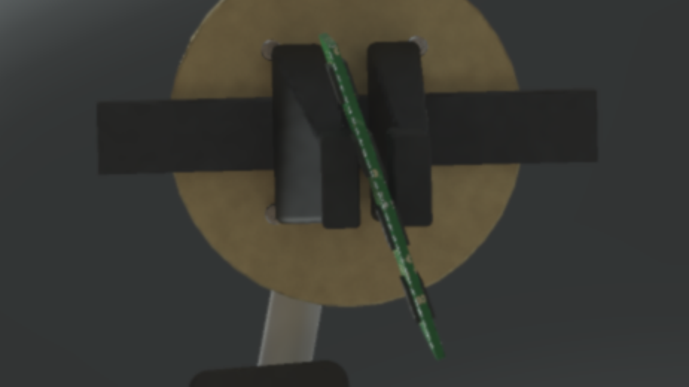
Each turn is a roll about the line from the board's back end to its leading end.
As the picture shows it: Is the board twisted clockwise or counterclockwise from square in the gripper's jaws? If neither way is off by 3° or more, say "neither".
counterclockwise
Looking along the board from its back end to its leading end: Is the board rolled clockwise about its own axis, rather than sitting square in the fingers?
yes
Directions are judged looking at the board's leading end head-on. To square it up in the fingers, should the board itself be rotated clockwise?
yes
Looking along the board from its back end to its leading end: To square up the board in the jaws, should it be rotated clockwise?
no
